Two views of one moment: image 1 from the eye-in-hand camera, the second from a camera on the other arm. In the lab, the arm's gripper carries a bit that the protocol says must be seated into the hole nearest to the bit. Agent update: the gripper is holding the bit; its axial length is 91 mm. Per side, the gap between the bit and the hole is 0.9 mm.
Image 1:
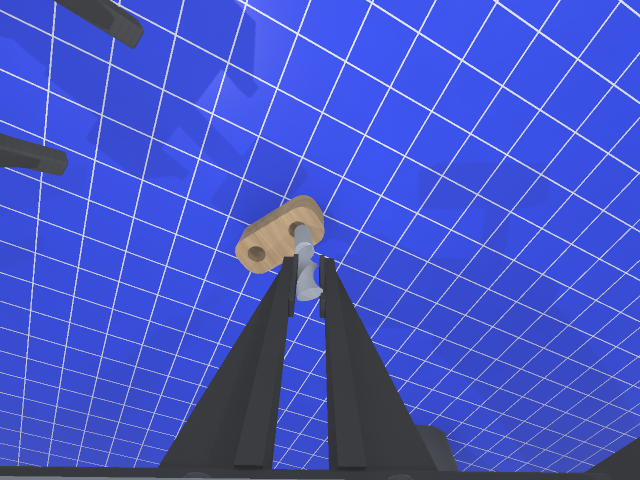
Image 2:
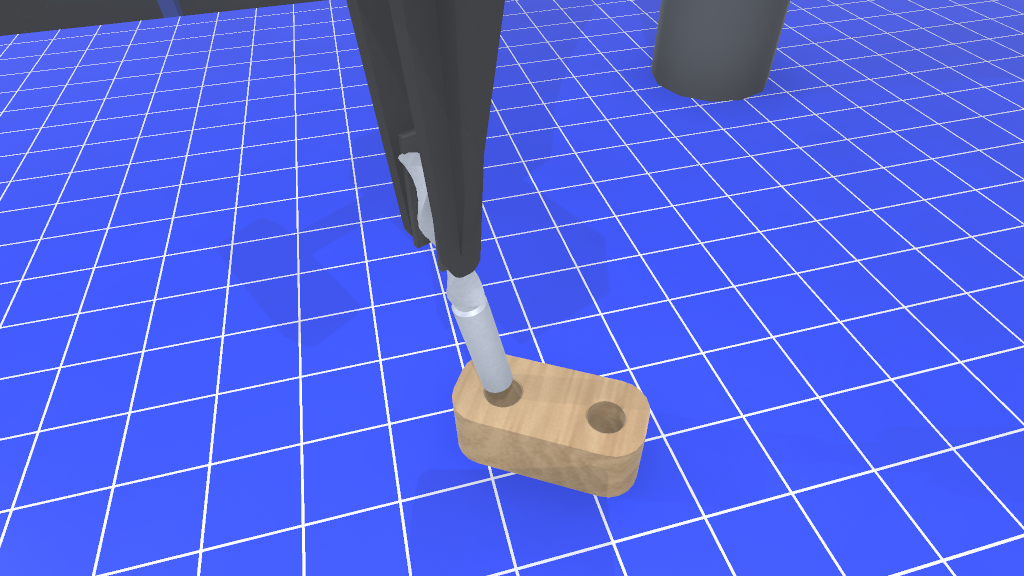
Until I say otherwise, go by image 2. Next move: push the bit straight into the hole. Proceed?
No. Swing the bit's back end 10° to the right and 2° away from the viewer, pivoting on its leading end. Shift the bit 1.7 mm to the right and 2.4 mm toward the viewer. Then guide it straight in.
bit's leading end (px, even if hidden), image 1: (302, 231)
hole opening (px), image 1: (297, 230)
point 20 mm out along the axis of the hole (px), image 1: (296, 243)
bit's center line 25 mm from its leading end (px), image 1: (303, 243)
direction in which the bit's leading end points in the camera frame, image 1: [-0.09, -0.29, 0.95]
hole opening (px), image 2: (503, 390)
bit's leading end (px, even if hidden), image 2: (497, 381)
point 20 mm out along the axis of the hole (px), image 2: (501, 352)
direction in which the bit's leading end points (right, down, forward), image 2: [0.19, 0.68, 0.71]
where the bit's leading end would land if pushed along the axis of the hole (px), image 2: (498, 385)
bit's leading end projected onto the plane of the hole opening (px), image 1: (302, 230)

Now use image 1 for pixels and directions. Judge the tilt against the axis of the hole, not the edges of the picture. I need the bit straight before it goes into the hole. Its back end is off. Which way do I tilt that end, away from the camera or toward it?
Away from the camera.
